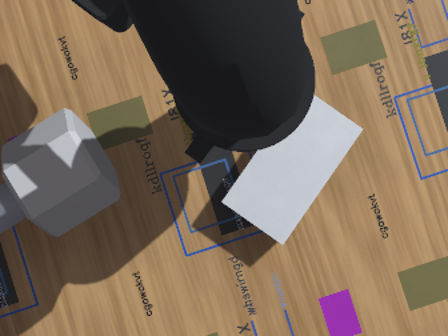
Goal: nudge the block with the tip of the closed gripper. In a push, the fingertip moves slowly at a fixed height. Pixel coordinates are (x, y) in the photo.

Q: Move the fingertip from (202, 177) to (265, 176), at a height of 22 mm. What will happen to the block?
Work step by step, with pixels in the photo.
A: In the photo, it goes mostly right.
The center of mass is at (291, 164).
The push's line passes below the center of mass.
Pushing right, below the center of mass, turns it counterclockwise.
Answer: It slides, and turns counterclockwise by about 20° (seen from above).
